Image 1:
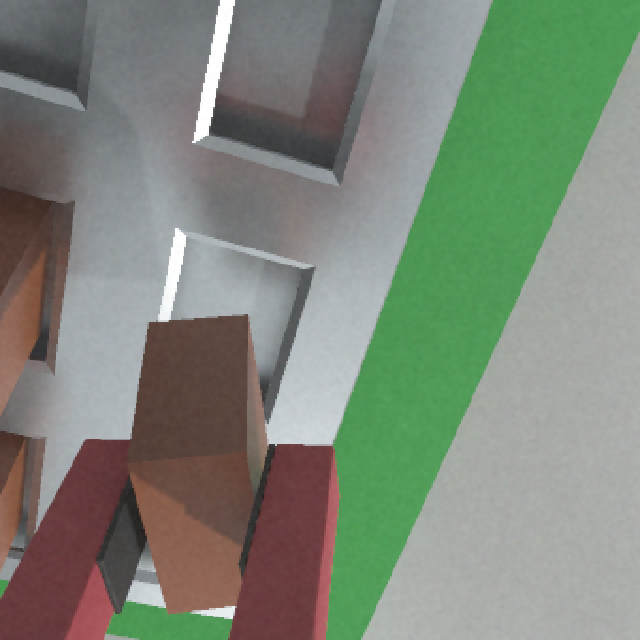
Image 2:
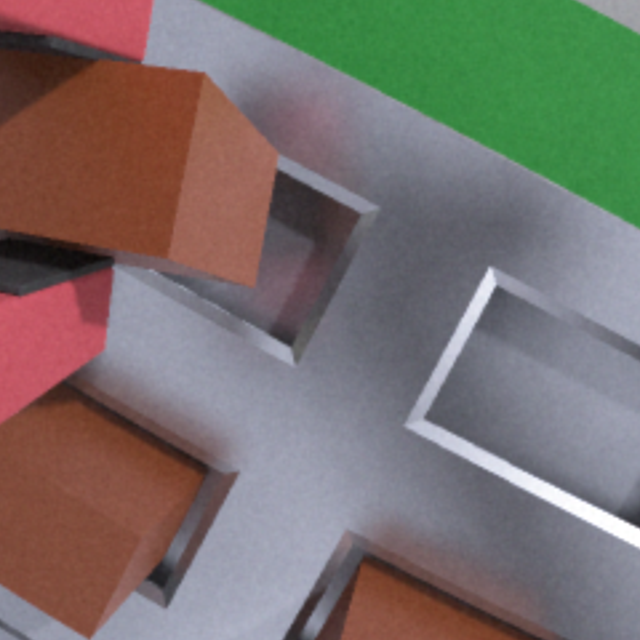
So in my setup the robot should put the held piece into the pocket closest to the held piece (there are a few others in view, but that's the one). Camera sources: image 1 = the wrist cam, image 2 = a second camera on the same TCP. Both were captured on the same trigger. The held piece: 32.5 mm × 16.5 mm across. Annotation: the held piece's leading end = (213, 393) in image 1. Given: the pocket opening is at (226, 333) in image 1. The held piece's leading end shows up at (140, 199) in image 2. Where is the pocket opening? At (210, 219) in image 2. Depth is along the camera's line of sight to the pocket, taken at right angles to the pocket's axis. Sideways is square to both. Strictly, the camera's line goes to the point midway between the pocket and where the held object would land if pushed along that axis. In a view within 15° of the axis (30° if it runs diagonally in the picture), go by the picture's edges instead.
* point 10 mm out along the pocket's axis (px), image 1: (218, 365)
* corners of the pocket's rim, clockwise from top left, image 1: (185, 240), (303, 271), (261, 415), (155, 390)
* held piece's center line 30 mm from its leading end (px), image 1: (206, 510)
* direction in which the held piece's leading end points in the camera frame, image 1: [-0.18, -0.62, 0.77]
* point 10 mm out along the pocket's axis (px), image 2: (193, 218)
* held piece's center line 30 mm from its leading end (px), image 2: (44, 152)
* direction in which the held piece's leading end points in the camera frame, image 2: [0.10, 0.14, 0.98]
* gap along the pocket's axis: 23 mm
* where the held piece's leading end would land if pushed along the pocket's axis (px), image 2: (187, 204)
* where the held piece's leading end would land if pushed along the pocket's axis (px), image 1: (231, 318)

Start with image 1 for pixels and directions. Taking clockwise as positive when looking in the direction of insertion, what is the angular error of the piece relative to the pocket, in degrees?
-18.8°

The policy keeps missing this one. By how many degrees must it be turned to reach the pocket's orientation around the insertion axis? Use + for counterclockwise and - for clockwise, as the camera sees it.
-18.8°

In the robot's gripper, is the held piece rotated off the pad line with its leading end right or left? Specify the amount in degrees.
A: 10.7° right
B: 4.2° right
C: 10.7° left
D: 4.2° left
C

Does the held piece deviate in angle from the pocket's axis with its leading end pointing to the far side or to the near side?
far side

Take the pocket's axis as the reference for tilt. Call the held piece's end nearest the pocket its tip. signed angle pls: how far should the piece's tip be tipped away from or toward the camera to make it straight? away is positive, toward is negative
-4.2°

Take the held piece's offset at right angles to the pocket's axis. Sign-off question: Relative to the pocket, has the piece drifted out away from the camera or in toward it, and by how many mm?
In toward the camera, 4 mm
